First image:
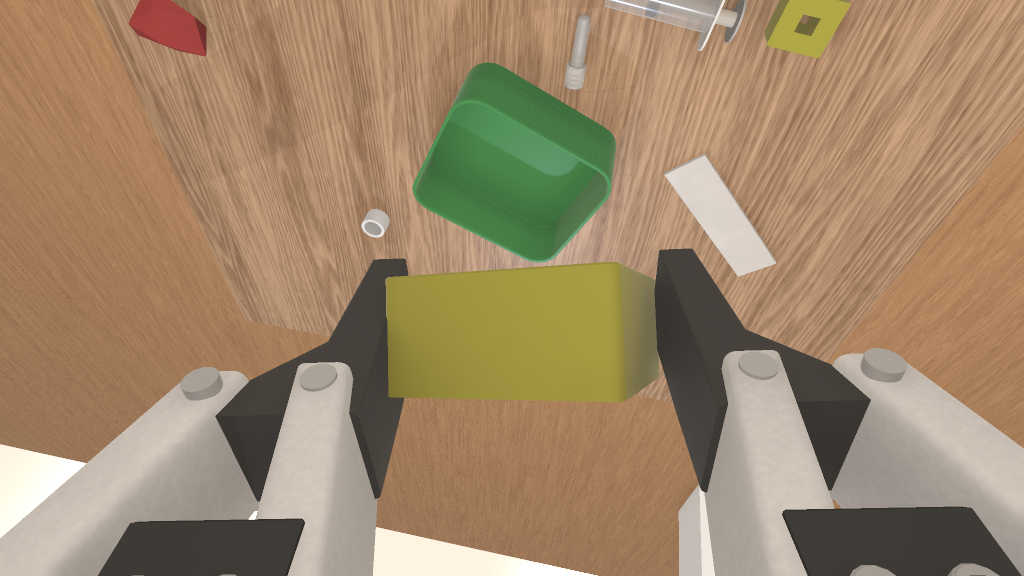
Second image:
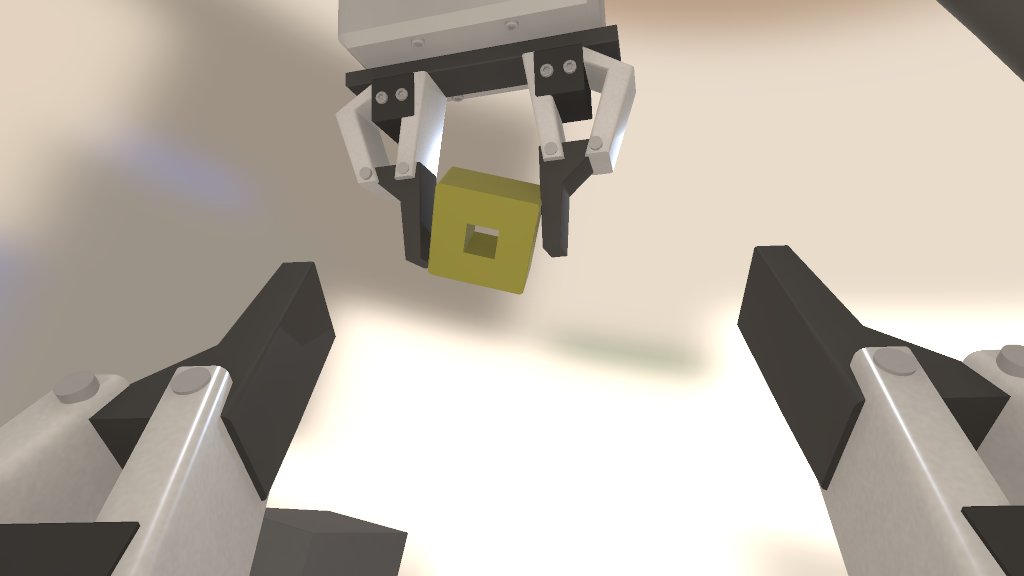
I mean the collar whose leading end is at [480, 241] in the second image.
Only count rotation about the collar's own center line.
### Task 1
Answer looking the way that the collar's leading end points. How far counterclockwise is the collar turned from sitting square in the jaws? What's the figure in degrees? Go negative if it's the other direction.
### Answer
20
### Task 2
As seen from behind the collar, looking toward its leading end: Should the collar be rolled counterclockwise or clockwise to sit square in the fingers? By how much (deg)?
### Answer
Clockwise, 20 degrees
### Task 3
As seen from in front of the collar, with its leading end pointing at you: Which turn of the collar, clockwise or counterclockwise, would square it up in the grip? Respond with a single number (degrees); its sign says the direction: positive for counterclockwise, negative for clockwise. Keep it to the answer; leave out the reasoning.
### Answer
20
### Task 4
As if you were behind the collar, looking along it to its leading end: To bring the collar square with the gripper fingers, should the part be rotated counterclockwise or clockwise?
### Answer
Clockwise
